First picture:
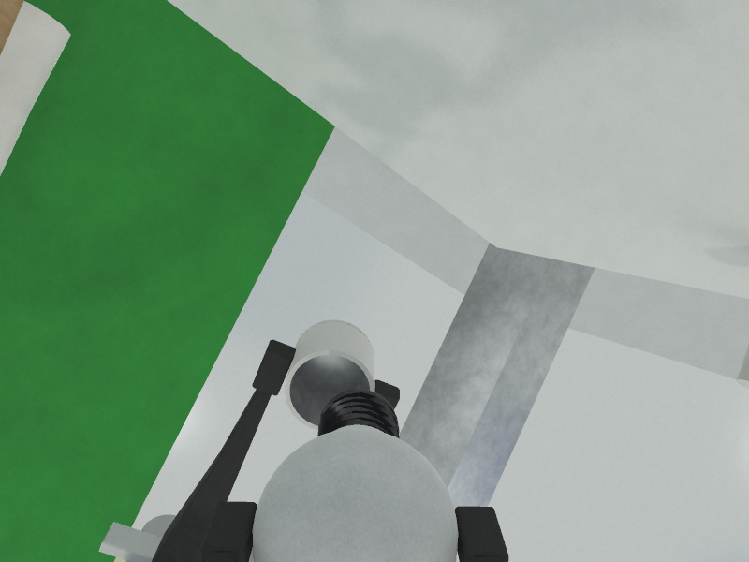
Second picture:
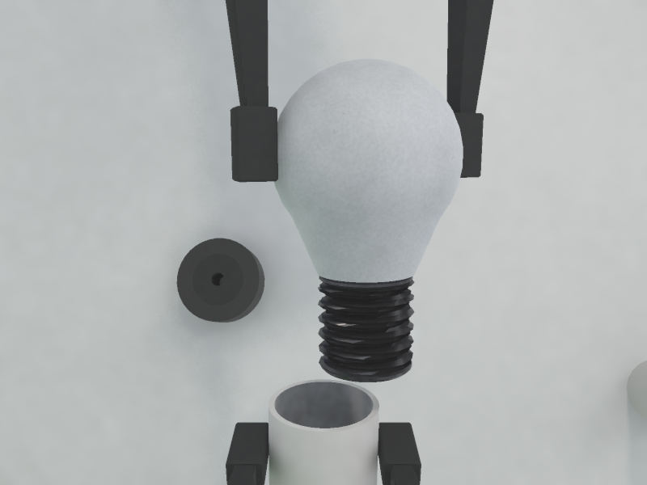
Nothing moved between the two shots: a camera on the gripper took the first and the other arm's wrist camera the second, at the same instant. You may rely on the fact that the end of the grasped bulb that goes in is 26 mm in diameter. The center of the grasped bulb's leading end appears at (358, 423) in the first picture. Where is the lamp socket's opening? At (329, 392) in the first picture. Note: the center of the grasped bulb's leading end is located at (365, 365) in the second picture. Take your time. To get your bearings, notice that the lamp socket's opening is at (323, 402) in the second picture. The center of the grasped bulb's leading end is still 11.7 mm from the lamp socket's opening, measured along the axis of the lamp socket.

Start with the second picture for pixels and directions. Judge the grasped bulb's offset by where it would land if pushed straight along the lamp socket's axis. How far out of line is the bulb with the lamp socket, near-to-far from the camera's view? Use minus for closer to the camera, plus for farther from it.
-0.6 mm

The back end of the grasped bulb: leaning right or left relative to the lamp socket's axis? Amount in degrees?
Left, 1 deg

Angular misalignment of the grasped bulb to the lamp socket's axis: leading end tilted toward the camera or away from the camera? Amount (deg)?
Toward, 2 deg

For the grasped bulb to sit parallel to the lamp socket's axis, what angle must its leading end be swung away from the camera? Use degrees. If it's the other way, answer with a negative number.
2

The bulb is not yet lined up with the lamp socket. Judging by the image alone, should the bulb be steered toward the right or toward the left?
Toward the left

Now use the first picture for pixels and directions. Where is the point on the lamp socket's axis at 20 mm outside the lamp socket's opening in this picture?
(326, 421)

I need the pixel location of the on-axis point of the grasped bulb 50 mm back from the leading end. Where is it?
(356, 517)

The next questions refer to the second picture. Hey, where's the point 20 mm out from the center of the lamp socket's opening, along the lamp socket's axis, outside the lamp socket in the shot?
(324, 334)

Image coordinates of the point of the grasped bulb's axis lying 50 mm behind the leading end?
(365, 181)

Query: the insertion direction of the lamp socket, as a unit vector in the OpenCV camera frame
[-0.01, 0.98, 0.18]

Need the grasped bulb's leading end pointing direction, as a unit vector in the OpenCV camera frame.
[0.01, 0.99, 0.14]

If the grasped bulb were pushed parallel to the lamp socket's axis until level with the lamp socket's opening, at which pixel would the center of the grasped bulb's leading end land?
(364, 405)

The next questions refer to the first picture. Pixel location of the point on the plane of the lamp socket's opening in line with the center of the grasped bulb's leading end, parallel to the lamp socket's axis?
(359, 406)
